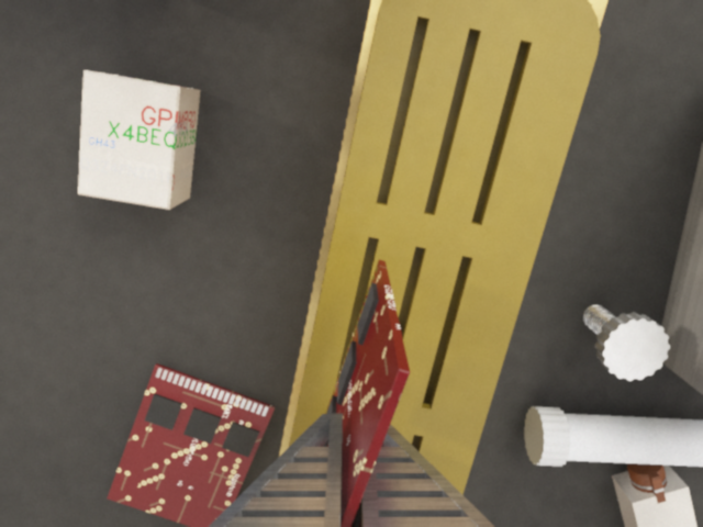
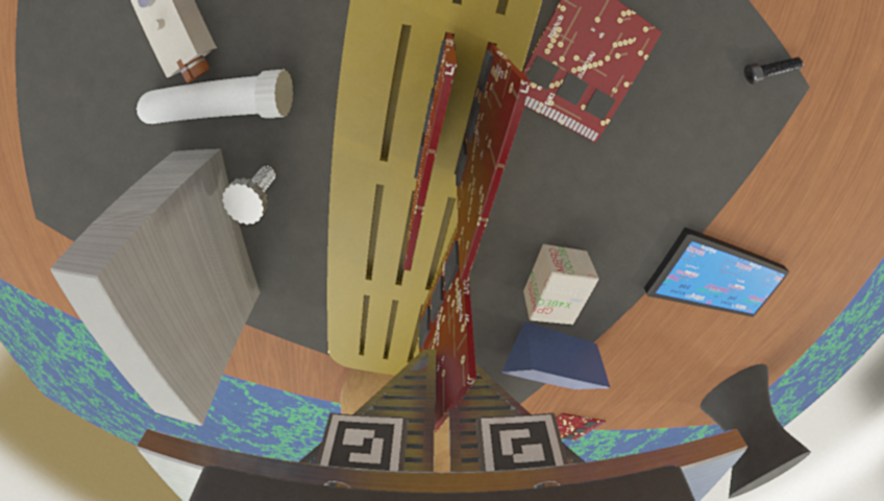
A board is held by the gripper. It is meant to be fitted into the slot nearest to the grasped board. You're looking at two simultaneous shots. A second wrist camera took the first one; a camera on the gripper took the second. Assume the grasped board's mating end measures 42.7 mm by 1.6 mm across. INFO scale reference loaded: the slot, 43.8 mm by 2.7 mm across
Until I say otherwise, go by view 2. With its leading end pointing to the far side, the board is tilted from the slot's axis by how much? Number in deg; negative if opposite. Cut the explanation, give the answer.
0

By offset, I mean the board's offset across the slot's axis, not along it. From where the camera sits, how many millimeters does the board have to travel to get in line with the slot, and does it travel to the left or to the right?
1 mm, to the left

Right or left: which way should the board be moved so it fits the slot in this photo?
left

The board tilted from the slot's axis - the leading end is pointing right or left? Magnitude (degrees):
1 deg left

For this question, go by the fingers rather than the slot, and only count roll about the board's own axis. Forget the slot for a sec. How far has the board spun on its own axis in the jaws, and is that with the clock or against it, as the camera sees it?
18 degrees with the clock

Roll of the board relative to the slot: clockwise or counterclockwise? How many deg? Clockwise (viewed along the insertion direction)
6 deg clockwise

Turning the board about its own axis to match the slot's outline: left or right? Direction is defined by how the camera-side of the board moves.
left

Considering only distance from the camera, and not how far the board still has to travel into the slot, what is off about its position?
It is too close to the camera

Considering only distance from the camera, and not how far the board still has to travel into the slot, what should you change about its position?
Move it farther from the camera

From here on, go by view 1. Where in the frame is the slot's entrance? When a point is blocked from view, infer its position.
(355, 318)

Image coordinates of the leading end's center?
(353, 342)

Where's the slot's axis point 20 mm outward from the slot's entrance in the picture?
(357, 349)

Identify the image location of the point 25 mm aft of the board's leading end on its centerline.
(354, 393)

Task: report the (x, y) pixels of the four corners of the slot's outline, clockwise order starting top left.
(368, 236), (379, 238), (343, 393), (334, 391)

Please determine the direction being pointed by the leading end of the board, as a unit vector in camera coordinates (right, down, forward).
[0.00, -0.26, 0.96]

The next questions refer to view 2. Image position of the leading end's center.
(440, 269)

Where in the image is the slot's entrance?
(438, 248)

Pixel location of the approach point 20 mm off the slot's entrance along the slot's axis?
(437, 285)

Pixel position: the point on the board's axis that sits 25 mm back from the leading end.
(440, 325)

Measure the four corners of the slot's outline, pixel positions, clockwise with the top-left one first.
(448, 196), (456, 198), (431, 290), (424, 289)

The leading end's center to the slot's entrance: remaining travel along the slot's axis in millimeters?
13 mm

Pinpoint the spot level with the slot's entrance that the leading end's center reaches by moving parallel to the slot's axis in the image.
(441, 245)

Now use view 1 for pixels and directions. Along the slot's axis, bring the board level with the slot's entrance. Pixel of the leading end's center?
(352, 322)

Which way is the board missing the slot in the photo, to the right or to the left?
It's missing it to the left.

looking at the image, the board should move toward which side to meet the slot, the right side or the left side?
the right side
